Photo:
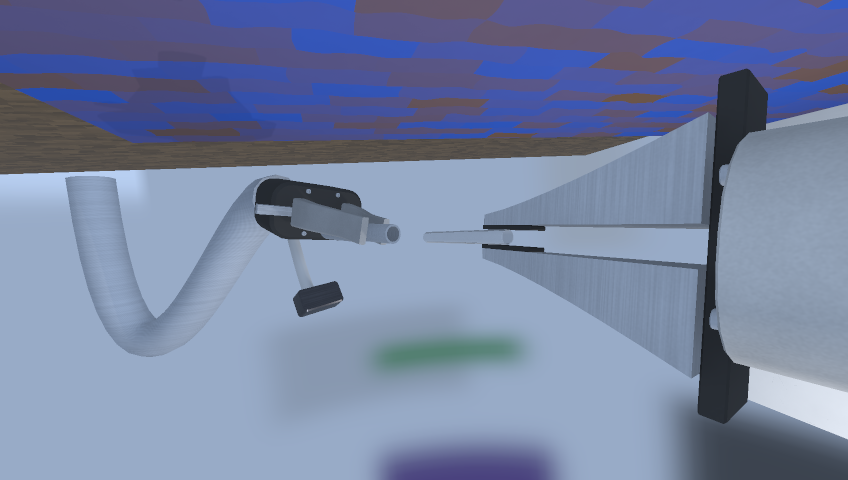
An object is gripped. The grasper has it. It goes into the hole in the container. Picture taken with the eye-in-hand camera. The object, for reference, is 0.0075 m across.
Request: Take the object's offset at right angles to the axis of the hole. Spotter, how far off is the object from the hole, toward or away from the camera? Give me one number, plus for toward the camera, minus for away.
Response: +7.5 mm

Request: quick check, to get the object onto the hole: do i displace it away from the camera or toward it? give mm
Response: away from the camera, 7.5 mm

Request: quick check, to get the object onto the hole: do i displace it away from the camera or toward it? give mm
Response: away from the camera, 7.5 mm

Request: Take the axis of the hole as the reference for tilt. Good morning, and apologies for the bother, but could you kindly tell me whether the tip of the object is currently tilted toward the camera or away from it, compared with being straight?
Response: Away

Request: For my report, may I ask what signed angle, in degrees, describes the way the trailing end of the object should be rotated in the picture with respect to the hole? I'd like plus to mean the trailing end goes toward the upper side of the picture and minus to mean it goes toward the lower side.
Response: -2°

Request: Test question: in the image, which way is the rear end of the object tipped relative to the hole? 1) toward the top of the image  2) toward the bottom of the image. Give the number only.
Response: 1

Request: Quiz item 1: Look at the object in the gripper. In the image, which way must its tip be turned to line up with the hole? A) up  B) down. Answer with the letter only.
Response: A
